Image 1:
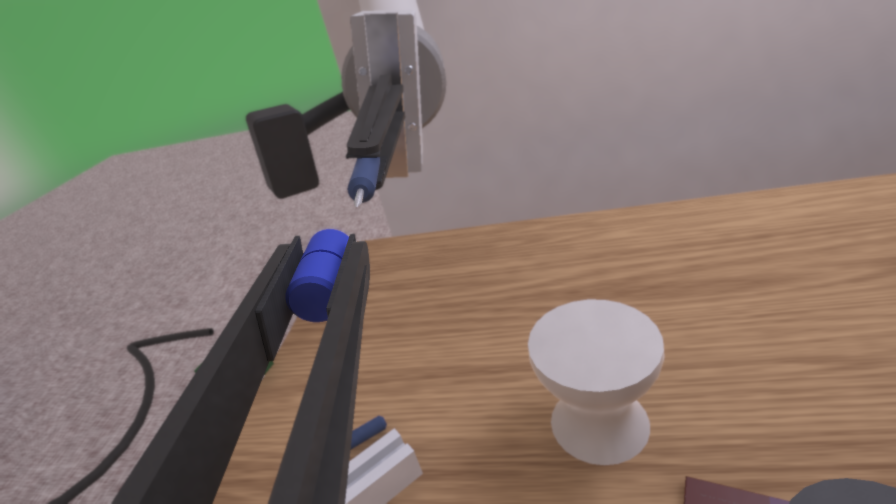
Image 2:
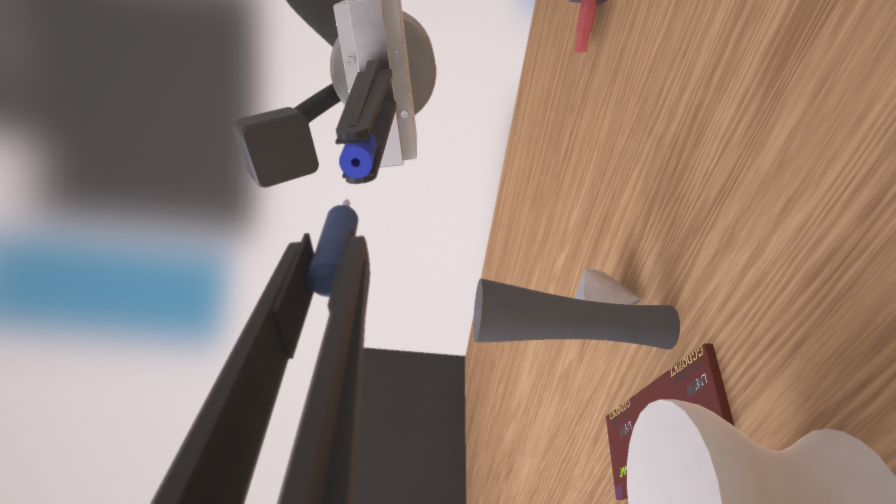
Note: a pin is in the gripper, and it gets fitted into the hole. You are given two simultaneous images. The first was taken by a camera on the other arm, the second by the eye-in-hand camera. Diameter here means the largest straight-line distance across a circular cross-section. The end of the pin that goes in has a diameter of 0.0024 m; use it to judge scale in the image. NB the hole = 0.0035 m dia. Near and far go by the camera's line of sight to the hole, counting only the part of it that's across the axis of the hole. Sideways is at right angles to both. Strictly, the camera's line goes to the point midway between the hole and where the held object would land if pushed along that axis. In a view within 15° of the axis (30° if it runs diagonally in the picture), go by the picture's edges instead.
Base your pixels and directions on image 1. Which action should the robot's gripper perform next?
Tilt the pin's rear end 3° nearer to the camera, pivoting on its tip. Shift the pin 2.6 mm to the left and 1.3 mm further from the camera. Then guide it straight in.
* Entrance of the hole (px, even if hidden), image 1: (332, 250)
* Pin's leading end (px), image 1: (356, 207)
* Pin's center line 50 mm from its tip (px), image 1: (368, 162)
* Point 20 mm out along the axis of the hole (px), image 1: (343, 217)
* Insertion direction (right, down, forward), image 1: [0.03, 0.48, -0.88]
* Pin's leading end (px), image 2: (347, 199)
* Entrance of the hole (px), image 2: (355, 162)
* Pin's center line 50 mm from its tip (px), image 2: (328, 276)
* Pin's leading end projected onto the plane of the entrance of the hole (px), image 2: (356, 170)
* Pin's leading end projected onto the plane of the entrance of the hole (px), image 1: (343, 249)
